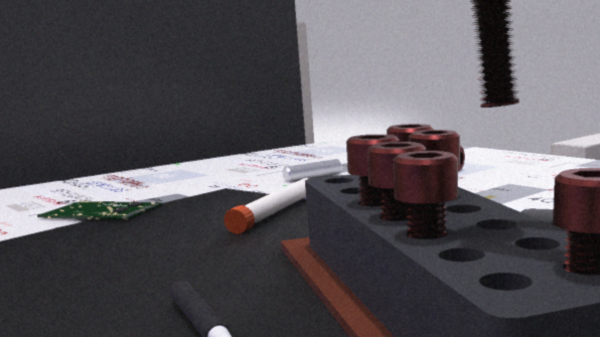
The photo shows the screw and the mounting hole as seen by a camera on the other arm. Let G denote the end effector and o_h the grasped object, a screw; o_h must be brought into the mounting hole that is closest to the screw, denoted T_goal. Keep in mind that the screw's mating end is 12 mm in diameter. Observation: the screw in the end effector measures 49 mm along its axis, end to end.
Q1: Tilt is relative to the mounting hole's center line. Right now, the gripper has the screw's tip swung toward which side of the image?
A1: Right
